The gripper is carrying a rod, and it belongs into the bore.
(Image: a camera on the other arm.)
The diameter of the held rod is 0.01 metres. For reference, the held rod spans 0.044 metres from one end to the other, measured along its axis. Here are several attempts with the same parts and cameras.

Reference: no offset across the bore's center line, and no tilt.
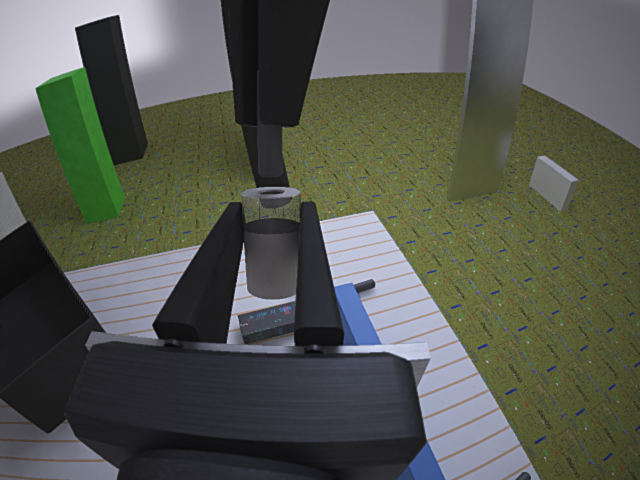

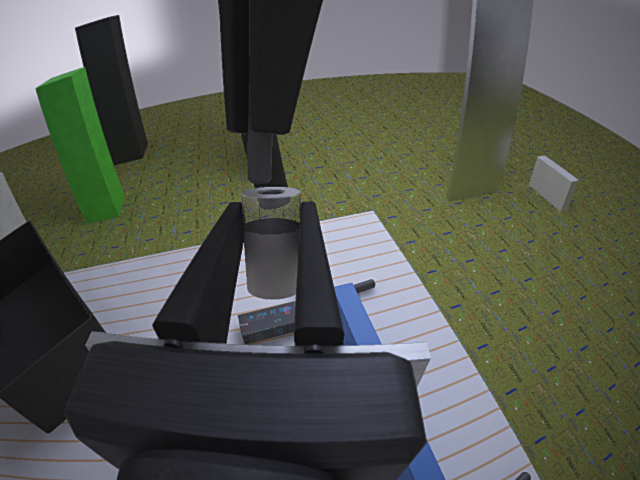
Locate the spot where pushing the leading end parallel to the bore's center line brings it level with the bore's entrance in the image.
[259, 190]

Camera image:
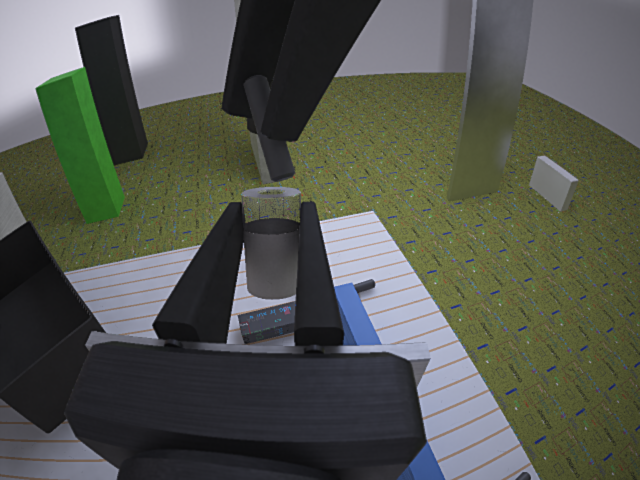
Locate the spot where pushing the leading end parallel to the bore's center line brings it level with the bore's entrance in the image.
[284, 194]

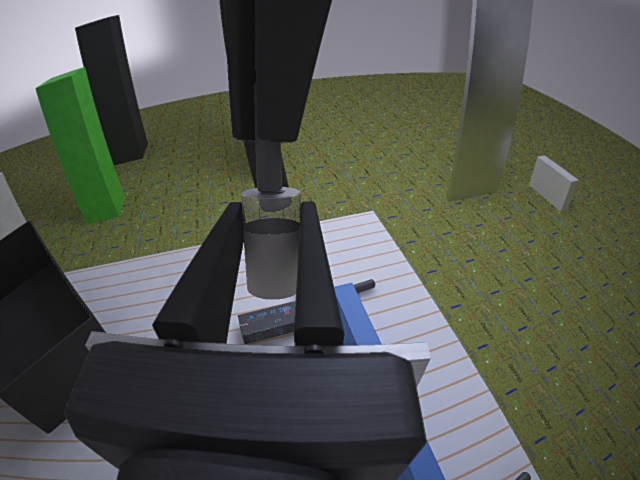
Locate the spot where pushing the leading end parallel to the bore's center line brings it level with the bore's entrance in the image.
[269, 193]

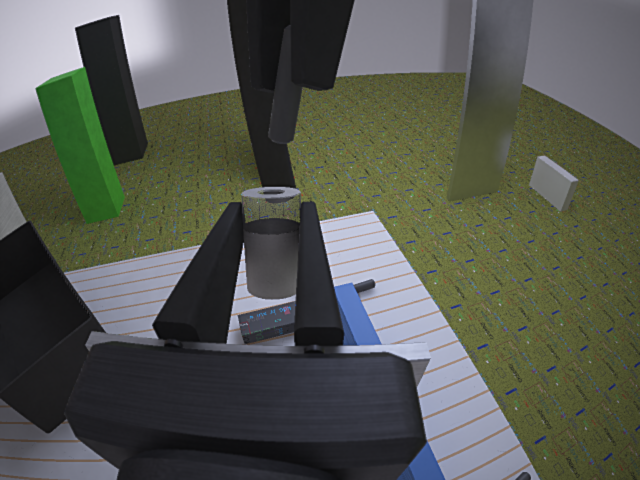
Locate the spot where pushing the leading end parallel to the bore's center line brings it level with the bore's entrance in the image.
[281, 193]

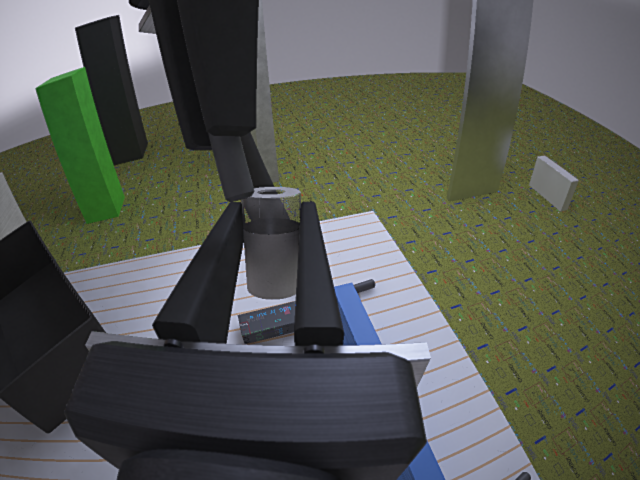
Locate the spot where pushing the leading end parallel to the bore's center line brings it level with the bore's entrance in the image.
[241, 209]

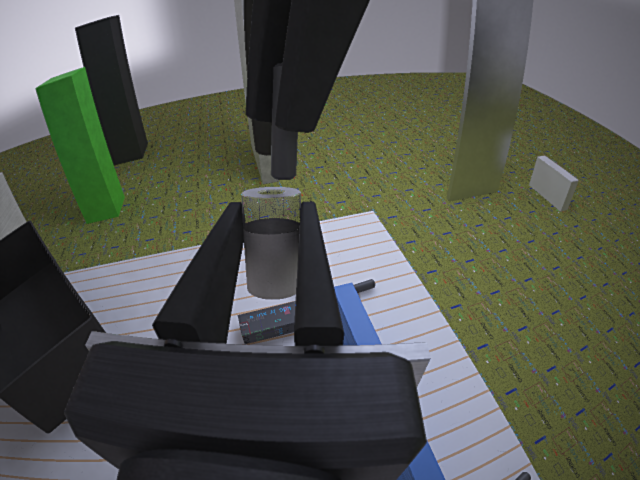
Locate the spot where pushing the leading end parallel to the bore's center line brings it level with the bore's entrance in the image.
[283, 194]

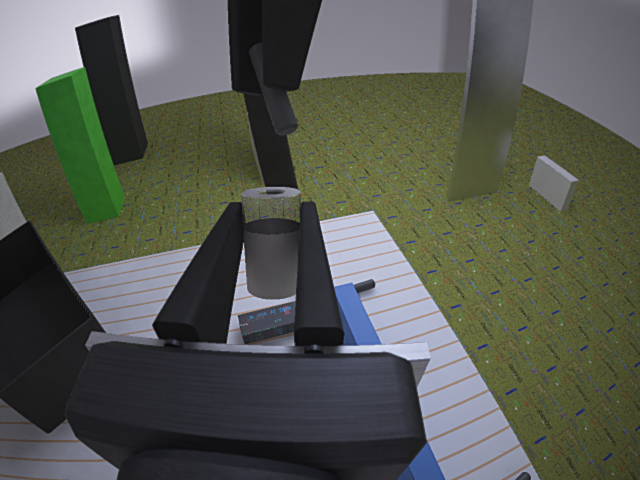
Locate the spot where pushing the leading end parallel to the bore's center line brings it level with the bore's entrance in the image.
[288, 188]
